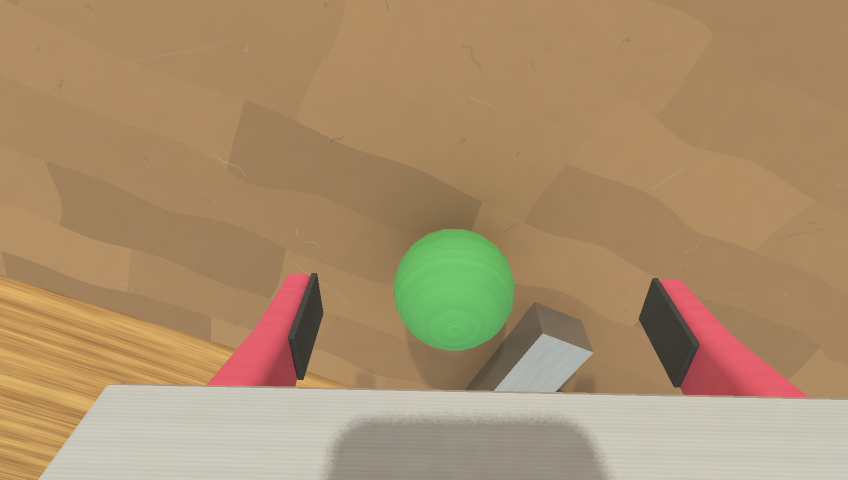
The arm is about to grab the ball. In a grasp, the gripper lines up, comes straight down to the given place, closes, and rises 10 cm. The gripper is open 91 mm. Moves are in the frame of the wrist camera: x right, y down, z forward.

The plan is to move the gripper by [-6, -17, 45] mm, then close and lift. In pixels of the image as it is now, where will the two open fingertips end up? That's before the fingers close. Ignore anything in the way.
[330, 235] and [572, 239]

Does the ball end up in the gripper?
Yes.
